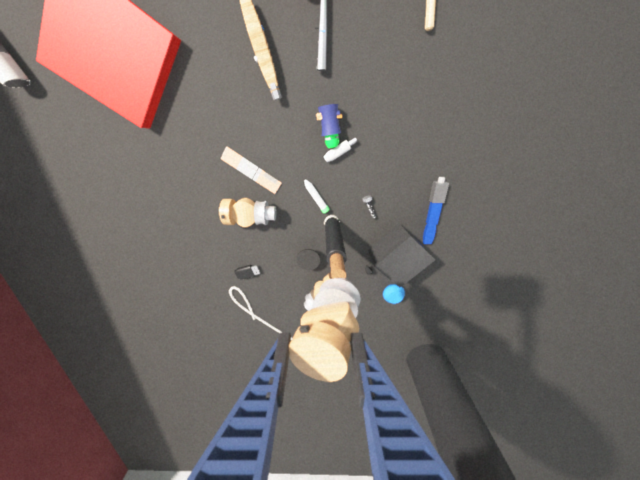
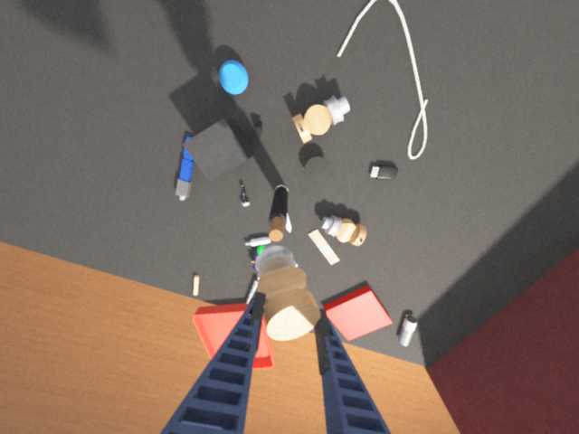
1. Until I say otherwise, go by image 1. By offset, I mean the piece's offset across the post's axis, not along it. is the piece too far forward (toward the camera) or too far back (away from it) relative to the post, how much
too far forward, 4 mm
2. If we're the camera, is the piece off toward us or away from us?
toward us
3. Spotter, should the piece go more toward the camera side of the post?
No
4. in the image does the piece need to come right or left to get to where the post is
left
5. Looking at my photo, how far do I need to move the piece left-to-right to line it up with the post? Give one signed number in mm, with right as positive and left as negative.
-2 mm
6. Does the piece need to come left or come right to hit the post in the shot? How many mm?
Left, 2 mm
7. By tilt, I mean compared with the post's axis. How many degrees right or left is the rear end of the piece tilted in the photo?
17° left.
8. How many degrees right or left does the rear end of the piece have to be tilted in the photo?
17° right.
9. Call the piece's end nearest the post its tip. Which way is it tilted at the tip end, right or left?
right
